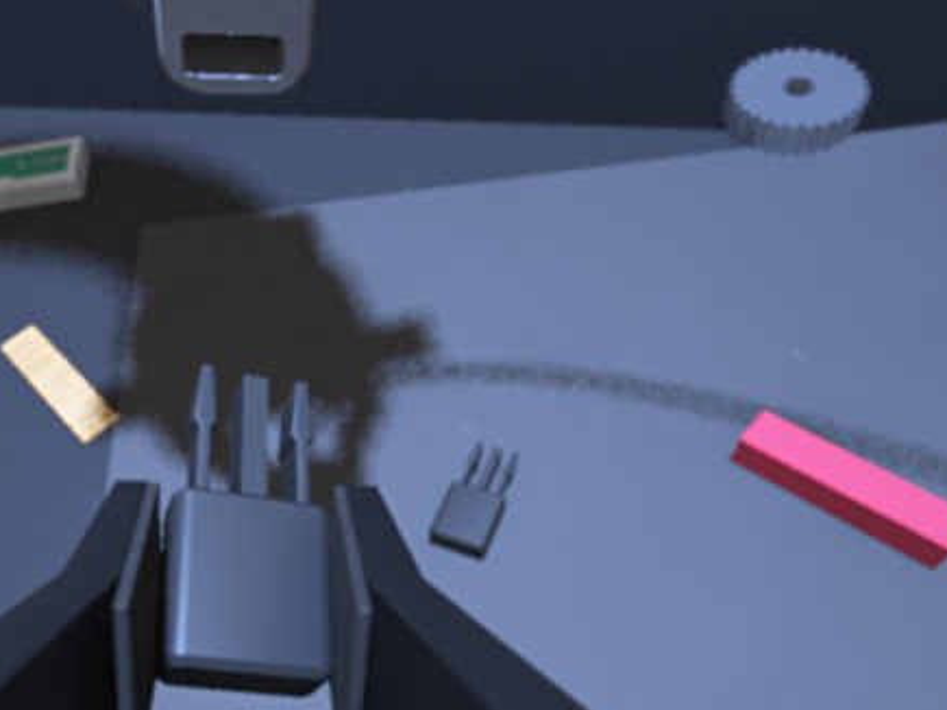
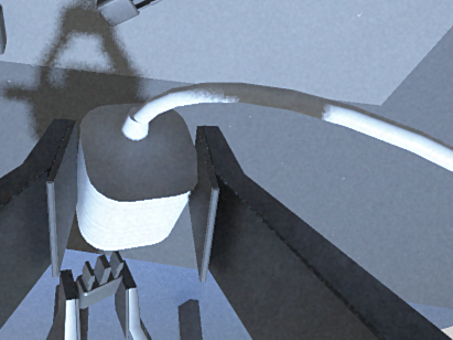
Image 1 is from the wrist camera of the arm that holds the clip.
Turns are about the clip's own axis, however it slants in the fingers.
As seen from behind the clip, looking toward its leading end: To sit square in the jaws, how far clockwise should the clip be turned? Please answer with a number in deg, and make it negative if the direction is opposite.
-14.7
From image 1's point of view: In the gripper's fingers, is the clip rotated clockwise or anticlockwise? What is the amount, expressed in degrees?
14.7 deg clockwise
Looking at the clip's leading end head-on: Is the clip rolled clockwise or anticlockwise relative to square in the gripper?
anticlockwise
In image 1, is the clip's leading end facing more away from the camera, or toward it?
away
